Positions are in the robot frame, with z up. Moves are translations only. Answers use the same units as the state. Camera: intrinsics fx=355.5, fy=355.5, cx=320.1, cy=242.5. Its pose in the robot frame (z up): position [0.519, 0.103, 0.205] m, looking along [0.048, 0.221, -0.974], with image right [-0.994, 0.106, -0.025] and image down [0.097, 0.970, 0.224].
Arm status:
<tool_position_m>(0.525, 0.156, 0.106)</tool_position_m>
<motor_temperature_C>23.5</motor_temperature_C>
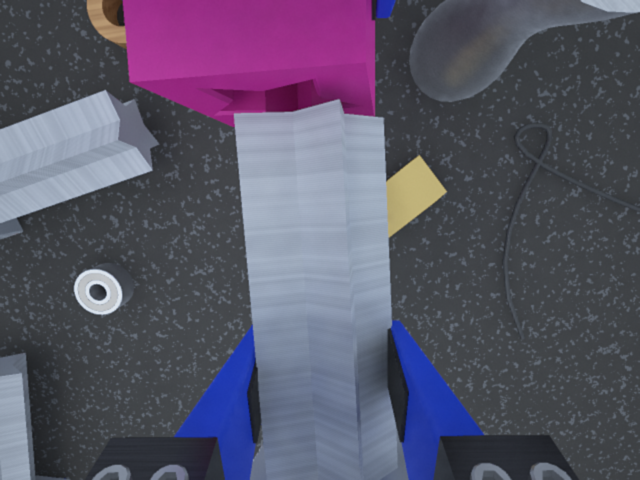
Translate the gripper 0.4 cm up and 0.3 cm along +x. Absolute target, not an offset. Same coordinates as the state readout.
(0.528, 0.156, 0.110)

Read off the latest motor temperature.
23.5 C

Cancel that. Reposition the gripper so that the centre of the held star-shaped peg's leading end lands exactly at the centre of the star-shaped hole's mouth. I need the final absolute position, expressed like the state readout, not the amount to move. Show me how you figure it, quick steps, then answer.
Now at (0.525, 0.156, 0.106)
Move by (0.007, -0.005, -0.001)
x: 0.525 + 0.007 = 0.532
y: 0.156 - 0.005 = 0.151
z: 0.106 - 0.001 = 0.105
Final answer: (0.532, 0.151, 0.105)
